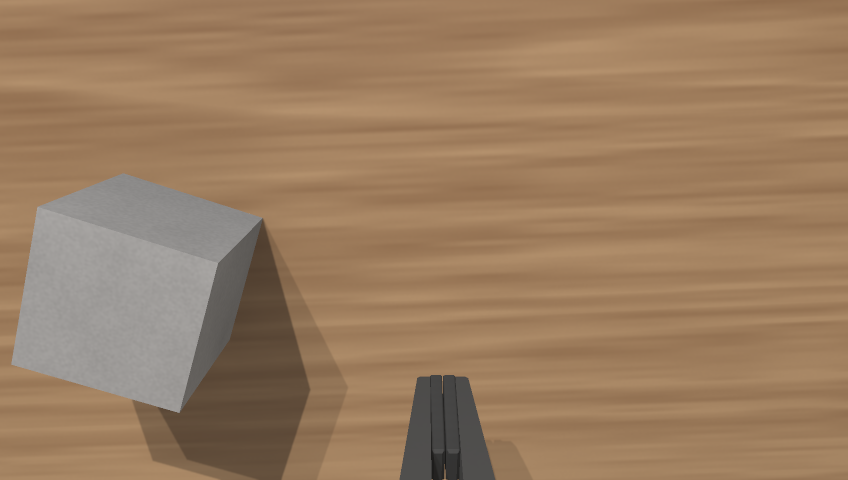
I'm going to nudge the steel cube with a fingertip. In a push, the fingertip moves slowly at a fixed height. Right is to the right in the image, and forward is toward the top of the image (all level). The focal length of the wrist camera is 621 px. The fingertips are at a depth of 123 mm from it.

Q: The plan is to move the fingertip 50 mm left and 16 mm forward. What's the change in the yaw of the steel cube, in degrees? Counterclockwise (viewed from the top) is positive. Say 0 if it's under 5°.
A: 0

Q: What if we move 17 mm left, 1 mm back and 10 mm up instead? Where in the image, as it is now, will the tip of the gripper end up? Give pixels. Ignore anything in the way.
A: [350, 421]
